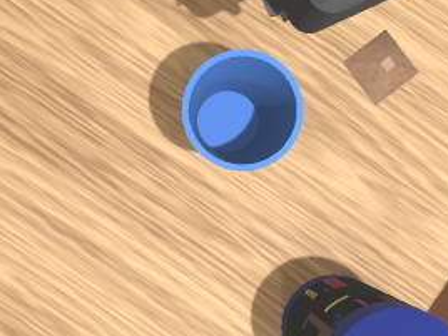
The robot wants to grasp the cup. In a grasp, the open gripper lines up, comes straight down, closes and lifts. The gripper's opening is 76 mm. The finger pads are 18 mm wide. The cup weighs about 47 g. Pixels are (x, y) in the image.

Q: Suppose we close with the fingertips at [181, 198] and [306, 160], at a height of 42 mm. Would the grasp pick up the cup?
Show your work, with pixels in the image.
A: Way in: clear.
The fingers overlap it by 39 mm from their tips.
They only catch its edge, so the first finger pushes it aside.
Answer: No
